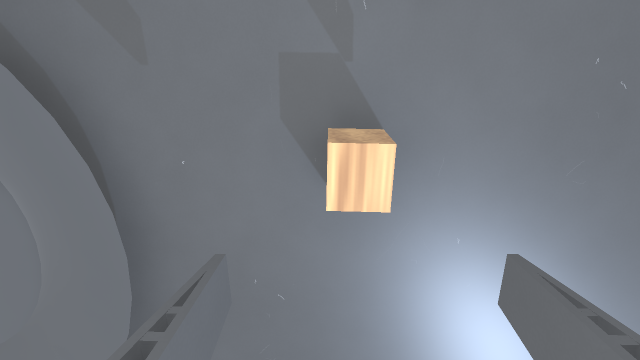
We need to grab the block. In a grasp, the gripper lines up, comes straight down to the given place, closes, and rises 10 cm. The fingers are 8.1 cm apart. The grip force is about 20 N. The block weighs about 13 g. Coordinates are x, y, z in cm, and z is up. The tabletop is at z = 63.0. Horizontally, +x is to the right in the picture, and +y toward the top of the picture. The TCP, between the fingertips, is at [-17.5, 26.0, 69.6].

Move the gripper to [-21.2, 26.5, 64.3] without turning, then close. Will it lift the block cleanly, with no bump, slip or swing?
No

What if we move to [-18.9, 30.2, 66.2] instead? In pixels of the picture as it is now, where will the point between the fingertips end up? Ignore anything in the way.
[320, 118]

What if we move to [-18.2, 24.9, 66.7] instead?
[338, 256]
